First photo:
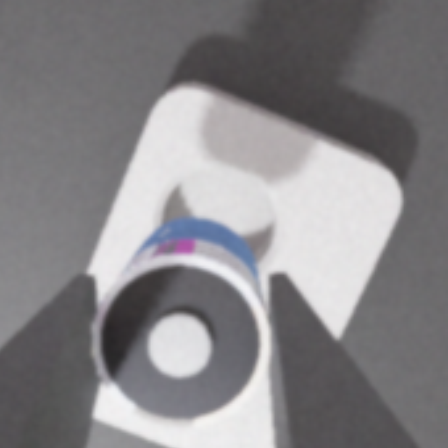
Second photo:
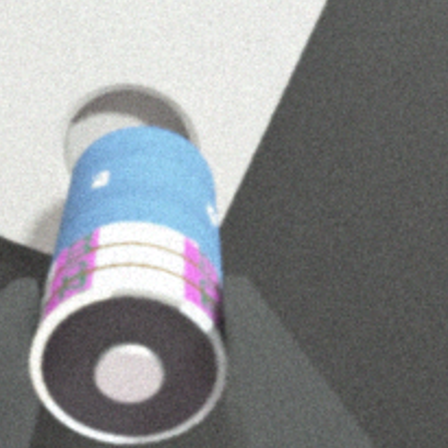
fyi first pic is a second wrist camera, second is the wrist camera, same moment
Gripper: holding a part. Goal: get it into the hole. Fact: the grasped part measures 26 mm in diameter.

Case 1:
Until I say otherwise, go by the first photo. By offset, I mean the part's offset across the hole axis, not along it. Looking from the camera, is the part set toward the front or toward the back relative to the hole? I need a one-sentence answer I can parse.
It is set toward the back.

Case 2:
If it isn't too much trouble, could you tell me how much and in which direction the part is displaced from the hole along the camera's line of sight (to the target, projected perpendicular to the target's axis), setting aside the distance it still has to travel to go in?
4 mm away from the camera

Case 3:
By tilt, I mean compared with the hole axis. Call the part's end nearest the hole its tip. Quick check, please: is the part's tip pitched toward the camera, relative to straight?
No

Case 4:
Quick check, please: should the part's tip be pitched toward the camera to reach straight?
Yes

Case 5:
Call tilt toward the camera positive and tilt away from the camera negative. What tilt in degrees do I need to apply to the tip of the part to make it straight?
+8°

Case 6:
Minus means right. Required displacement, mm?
-4 mm

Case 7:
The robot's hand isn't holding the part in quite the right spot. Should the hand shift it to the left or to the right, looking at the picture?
It should shift it to the right.

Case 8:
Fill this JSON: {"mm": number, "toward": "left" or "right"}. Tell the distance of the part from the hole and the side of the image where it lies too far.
{"mm": 4, "toward": "left"}
